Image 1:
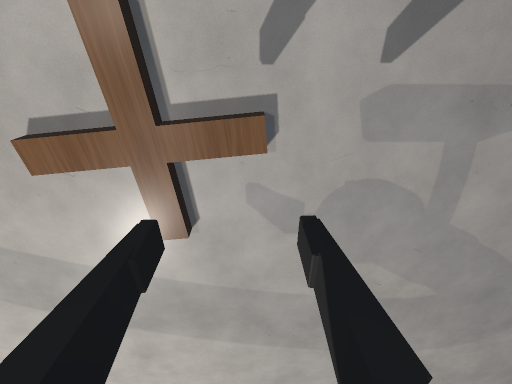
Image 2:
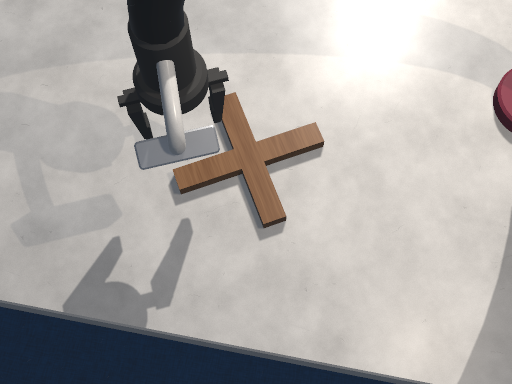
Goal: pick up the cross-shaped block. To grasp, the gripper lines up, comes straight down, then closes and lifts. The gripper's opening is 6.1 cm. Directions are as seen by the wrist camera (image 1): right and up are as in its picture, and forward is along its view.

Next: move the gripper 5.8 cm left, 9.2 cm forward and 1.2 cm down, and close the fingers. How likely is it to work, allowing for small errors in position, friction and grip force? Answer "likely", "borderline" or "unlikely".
likely
